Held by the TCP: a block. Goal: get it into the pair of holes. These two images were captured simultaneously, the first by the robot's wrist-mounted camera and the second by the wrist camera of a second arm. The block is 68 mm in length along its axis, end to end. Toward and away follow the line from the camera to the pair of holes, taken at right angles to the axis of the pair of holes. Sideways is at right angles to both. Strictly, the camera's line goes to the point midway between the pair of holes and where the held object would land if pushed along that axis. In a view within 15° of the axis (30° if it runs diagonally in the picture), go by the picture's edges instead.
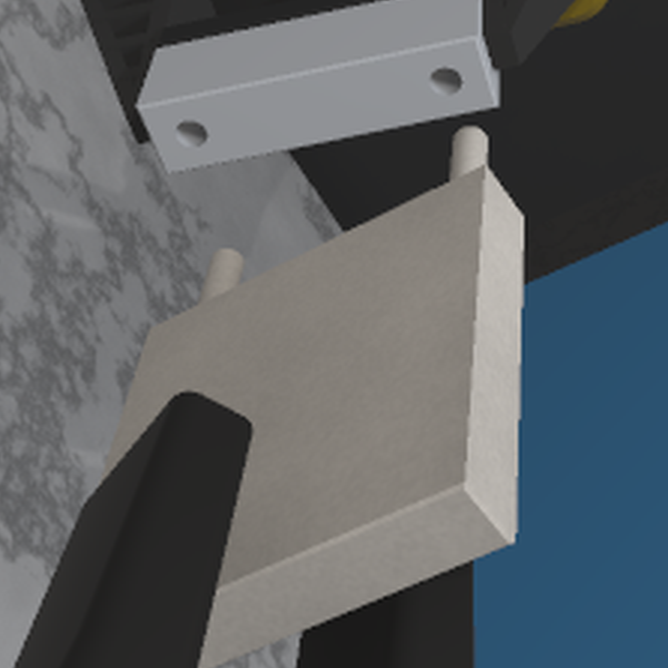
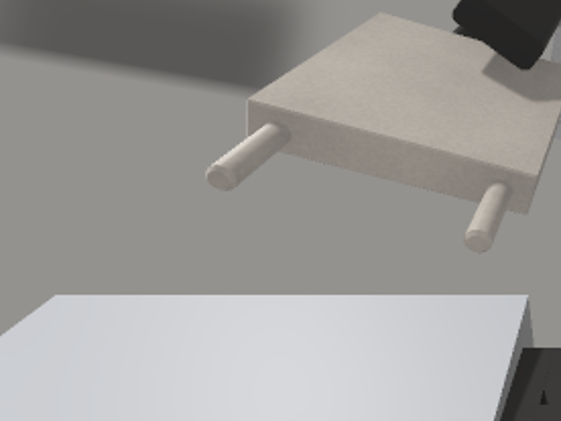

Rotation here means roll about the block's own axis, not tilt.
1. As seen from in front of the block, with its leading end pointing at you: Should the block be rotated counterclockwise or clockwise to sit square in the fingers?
clockwise

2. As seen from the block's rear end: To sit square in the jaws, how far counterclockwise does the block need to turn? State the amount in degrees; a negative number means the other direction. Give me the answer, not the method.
22.9

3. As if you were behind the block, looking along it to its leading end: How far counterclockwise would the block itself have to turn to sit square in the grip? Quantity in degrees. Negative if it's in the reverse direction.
22.9
